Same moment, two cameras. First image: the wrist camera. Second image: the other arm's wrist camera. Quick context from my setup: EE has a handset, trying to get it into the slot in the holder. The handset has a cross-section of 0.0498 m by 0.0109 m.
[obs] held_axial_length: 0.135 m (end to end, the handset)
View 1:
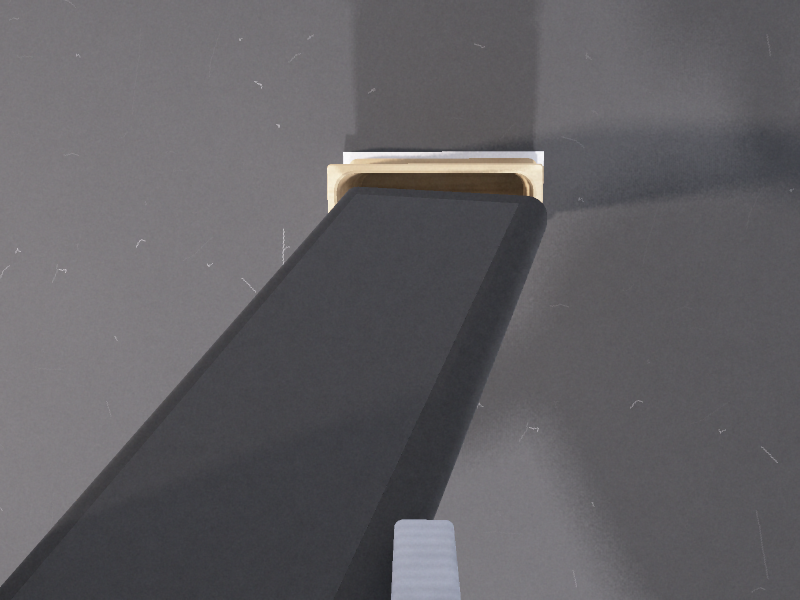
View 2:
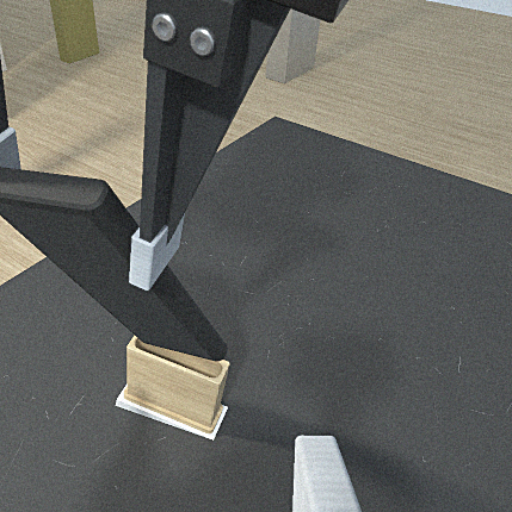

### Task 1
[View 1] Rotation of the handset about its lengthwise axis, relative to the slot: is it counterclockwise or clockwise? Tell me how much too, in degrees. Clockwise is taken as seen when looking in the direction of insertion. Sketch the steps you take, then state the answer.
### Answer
Across its tip, its midline runs from (350, 204) to (543, 216)
Matched to the slot, that would run from (350, 203) to (543, 217)
So it's rolled about 1° counterclockwise
So: Counterclockwise, 1 degree

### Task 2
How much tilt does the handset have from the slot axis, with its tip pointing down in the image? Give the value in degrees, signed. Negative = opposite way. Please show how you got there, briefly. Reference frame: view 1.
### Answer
Tip at (442, 209)
50 mm back along its center line: (365, 332)
If it were straight, that would be at (430, 224)
The difference has a component of 113.1 px down in the image
At about 5.5 px/mm, that's 113.1 / 5.5 = 20.6 mm
Its tail end leans asin(20.6 / 50) = 24° that way, so its tip points up in the image
So: -24

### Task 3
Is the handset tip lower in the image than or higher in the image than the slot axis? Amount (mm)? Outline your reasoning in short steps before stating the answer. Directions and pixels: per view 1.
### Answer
Tip at (442, 209), slot at (433, 195)
Gap along the axis ≈ 14.7 mm
Pushed straight in, it lands at (445, 207)
Its miss has a component of 11.0 px down in the image
Scale that way ≈ 3.93 px/mm
Offset = 11.0 / 3.93 = 2.8 mm
So: Lower, 2.8 mm

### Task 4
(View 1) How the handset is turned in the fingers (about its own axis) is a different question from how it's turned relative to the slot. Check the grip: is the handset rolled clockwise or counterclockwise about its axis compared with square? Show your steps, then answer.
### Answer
Across its tip, its midline runs from (350, 204) to (543, 216)
Square in the fingers, that would run from (349, 194) to (542, 226)
So it's rolled about 6° counterclockwise
So: Counterclockwise

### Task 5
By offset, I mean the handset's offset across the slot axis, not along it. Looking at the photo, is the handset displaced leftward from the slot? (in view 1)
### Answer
No

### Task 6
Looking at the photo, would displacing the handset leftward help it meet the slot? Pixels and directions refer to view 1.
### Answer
Yes

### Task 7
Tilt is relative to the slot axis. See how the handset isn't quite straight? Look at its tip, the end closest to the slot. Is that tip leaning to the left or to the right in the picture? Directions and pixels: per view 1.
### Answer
Right

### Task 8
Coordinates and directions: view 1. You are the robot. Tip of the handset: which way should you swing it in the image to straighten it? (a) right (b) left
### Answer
b
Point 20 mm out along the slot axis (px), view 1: (429, 198)
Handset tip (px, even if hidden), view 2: (183, 343)
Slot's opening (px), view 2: (178, 354)
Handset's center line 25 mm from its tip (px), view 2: (166, 325)
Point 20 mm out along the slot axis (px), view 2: (181, 331)
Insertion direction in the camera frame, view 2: [-0.14, 0.70, 0.70]
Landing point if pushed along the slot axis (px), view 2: (181, 360)
